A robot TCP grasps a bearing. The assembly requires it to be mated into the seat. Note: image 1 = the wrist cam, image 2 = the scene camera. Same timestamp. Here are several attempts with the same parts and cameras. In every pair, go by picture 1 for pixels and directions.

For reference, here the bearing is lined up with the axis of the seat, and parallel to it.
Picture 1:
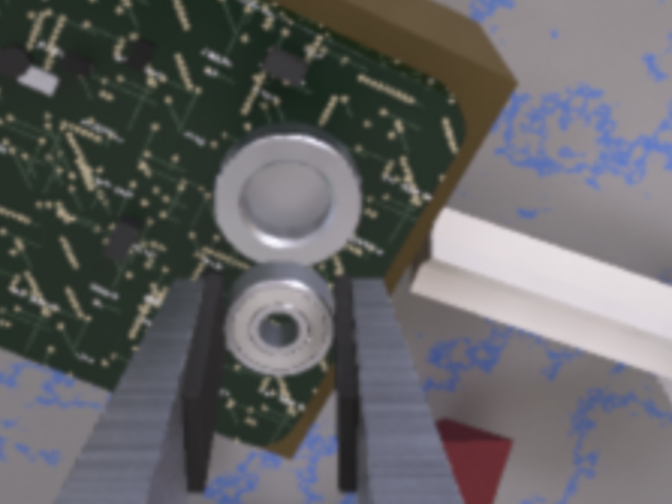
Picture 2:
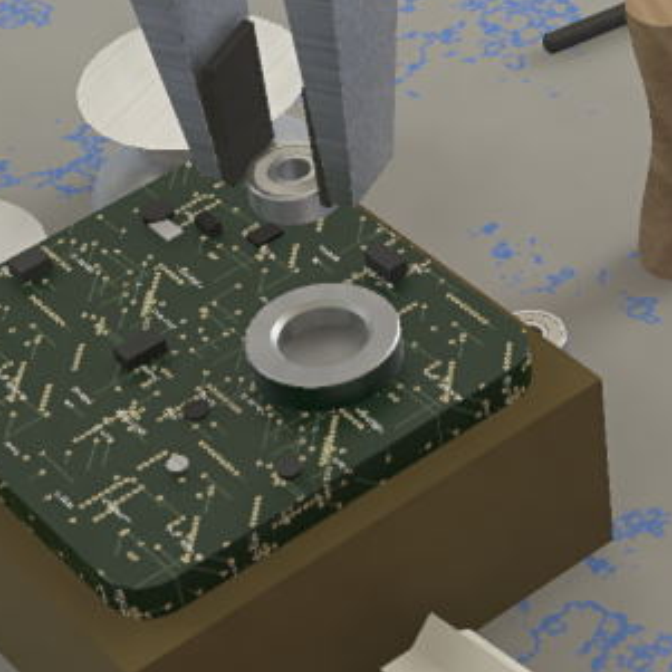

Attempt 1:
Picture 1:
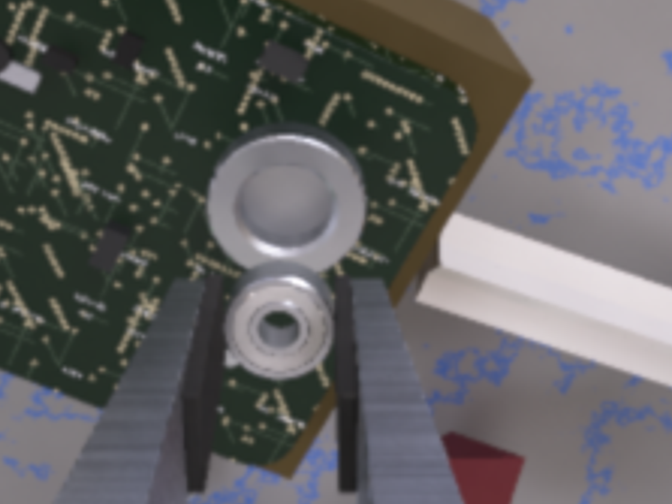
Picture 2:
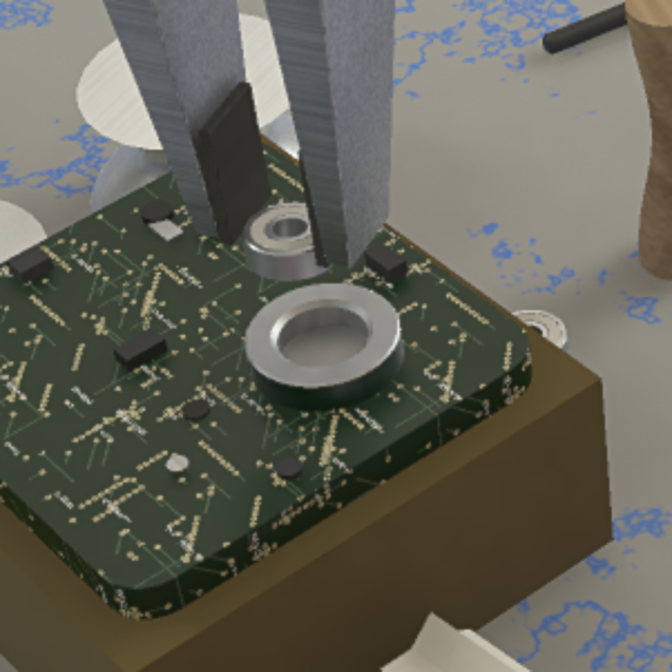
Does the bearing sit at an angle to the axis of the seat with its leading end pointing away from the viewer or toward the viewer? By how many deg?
away, 6 degrees

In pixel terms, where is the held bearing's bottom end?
[280, 309]

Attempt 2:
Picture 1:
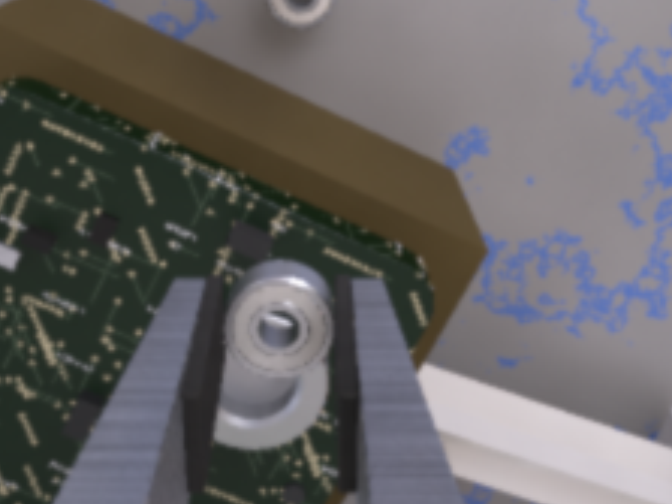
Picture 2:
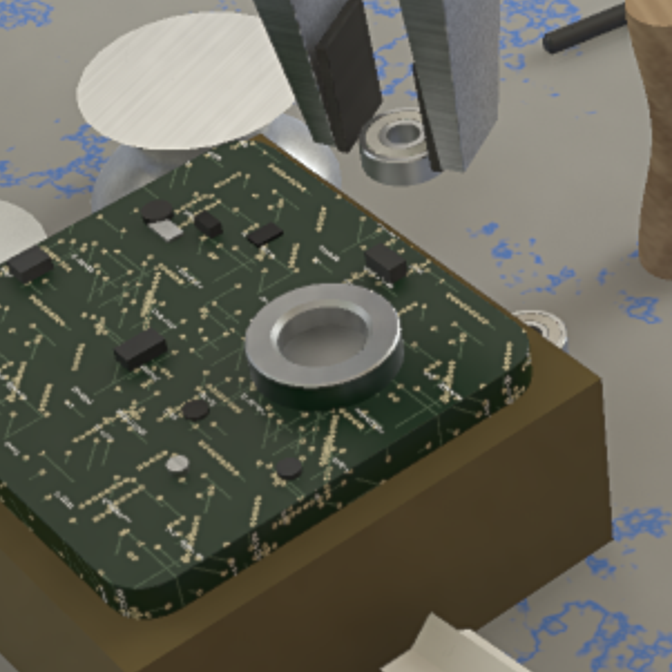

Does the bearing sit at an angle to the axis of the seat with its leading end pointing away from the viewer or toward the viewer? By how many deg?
0 degrees

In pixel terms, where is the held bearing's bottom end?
[280, 309]

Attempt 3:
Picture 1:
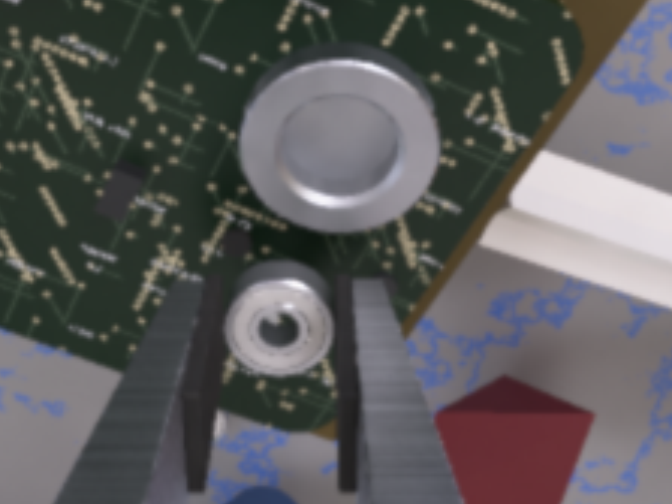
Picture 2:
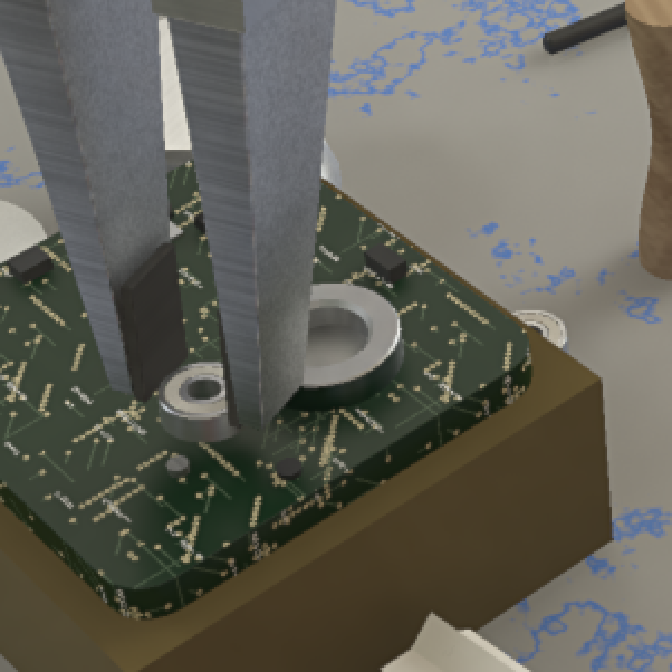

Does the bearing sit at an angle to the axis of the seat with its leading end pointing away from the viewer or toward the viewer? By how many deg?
away, 7 degrees

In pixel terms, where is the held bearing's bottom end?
[280, 307]

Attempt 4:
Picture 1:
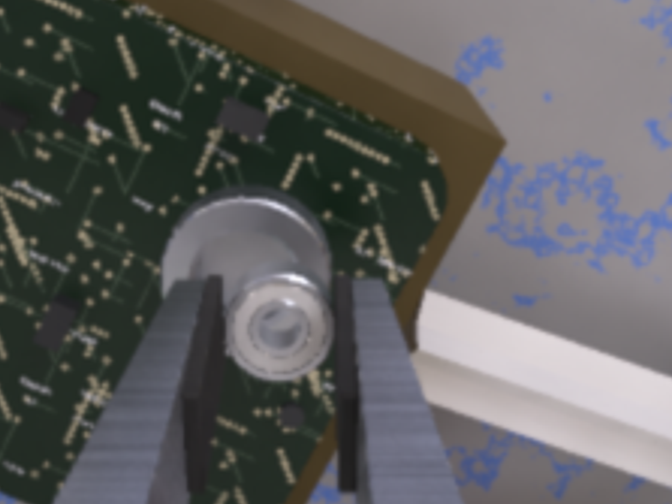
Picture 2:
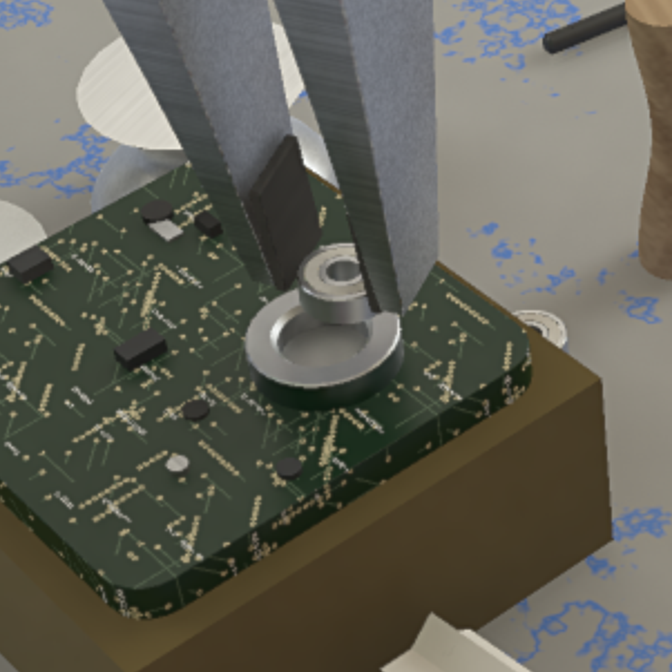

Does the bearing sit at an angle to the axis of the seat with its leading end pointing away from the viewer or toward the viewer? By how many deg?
away, 3 degrees

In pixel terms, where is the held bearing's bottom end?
[279, 311]

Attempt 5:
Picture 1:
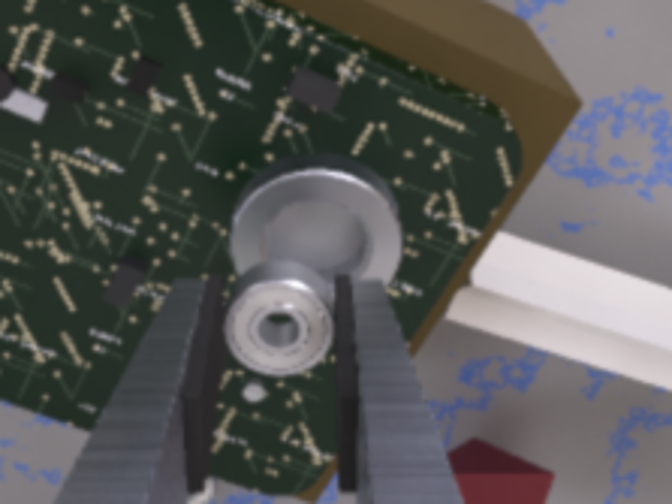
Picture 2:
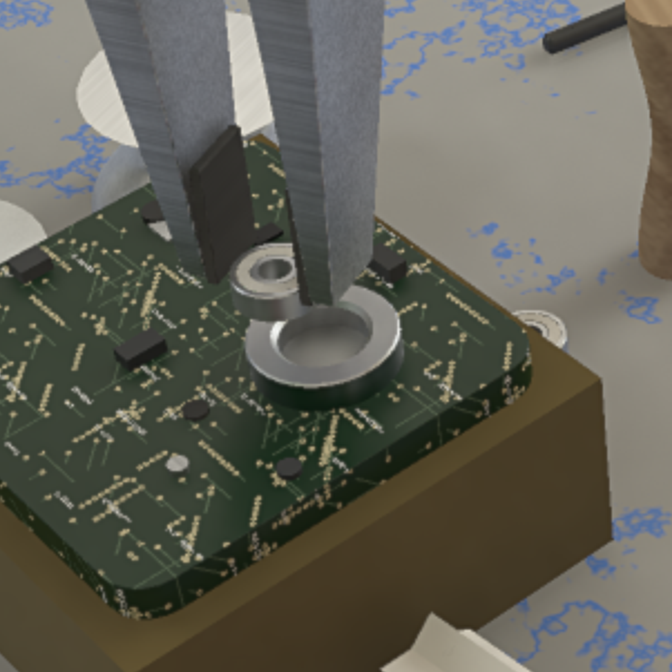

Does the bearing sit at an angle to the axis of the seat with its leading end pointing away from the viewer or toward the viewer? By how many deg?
away, 3 degrees

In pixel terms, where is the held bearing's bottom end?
[280, 307]
